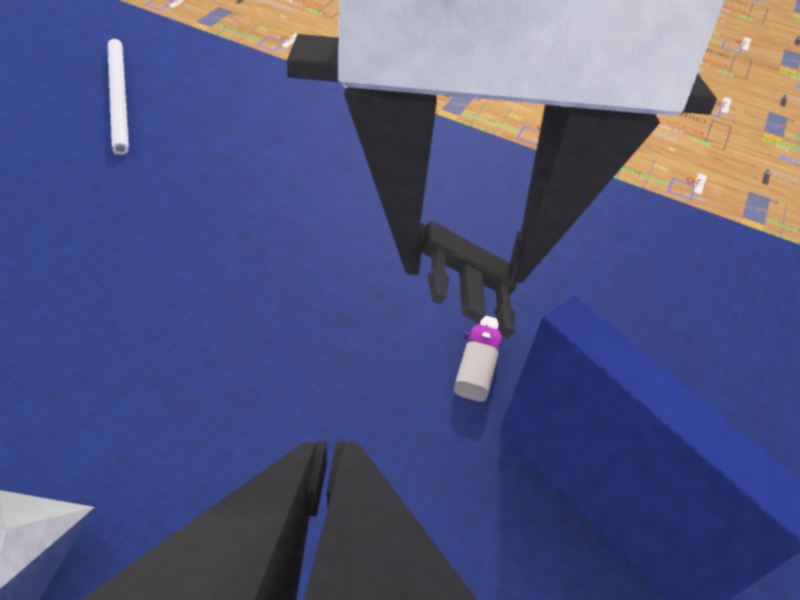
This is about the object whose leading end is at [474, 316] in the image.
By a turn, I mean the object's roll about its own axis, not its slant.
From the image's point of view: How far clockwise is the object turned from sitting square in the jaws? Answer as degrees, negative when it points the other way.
28
